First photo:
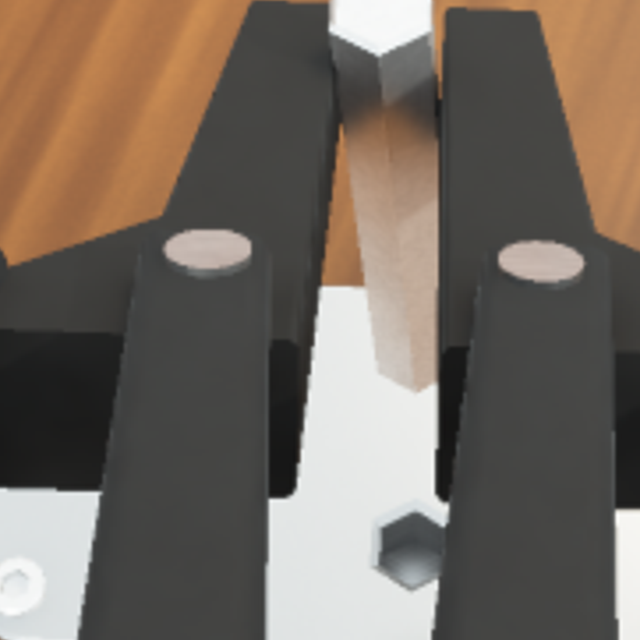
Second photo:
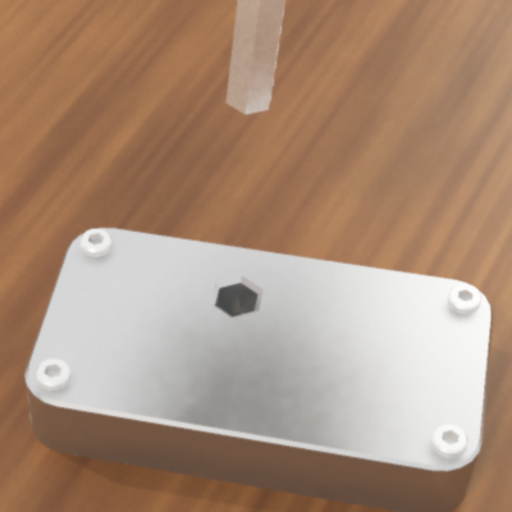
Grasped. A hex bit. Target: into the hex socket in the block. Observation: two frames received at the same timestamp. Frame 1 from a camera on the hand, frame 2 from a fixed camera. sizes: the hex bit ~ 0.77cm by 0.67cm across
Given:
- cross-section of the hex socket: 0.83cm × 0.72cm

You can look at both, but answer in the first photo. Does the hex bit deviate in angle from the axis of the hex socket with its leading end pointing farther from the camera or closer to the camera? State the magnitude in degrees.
0 deg
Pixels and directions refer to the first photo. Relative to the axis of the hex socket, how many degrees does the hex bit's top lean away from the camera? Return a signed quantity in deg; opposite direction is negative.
0
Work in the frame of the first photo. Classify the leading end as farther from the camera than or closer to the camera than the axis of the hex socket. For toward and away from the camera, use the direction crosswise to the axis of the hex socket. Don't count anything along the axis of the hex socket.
Closer
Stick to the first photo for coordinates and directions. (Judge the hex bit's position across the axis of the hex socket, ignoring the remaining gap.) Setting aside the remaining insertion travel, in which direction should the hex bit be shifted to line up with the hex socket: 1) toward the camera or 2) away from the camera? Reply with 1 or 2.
2
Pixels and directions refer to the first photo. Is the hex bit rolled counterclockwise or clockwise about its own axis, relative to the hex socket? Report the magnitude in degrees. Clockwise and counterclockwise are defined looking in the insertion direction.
Counterclockwise, 1 deg
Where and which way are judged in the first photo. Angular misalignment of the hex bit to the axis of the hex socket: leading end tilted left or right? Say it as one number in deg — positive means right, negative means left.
3
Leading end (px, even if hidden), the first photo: (417, 355)
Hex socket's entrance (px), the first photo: (413, 544)
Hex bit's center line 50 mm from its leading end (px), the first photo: (381, 21)
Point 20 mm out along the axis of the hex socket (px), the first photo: (415, 467)
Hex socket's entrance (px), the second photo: (236, 296)
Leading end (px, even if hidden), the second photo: (248, 100)
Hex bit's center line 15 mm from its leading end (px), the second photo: (258, 24)
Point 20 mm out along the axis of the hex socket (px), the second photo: (241, 219)
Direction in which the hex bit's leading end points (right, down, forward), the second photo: [-0.04, 0.60, 0.80]
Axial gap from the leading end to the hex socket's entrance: 46 mm
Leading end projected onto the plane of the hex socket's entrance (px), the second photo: (237, 293)
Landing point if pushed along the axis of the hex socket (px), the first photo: (413, 551)
